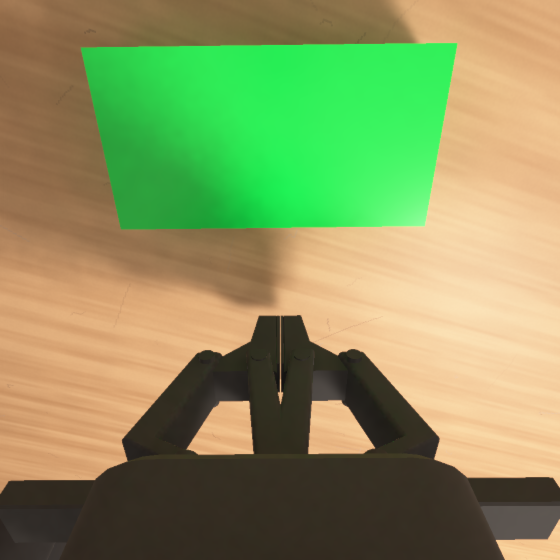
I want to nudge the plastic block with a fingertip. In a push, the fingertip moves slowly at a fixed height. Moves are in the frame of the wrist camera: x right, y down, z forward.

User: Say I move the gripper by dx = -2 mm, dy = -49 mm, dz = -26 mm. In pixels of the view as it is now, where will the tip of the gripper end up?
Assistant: [274, 170]

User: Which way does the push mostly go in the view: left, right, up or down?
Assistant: up

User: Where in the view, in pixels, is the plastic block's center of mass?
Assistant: [271, 138]

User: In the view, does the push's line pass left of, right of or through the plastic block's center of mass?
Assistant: Through it

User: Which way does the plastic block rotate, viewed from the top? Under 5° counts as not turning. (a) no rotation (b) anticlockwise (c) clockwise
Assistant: a

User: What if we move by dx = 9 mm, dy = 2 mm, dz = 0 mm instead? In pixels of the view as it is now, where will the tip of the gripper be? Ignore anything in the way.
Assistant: [305, 336]

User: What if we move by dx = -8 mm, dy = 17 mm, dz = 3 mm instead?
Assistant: [257, 375]
